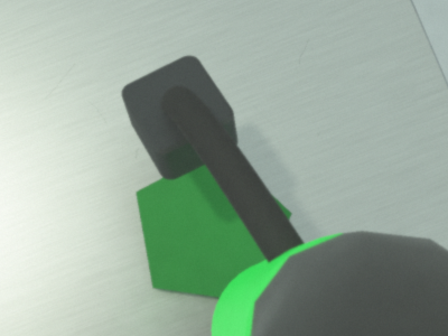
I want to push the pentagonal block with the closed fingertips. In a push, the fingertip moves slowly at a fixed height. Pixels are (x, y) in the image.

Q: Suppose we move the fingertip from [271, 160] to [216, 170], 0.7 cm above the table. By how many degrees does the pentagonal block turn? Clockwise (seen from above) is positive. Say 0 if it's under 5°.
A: -21

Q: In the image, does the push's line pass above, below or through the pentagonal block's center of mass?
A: Above it

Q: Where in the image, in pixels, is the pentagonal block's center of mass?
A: [209, 229]

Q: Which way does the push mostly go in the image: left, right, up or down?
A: left
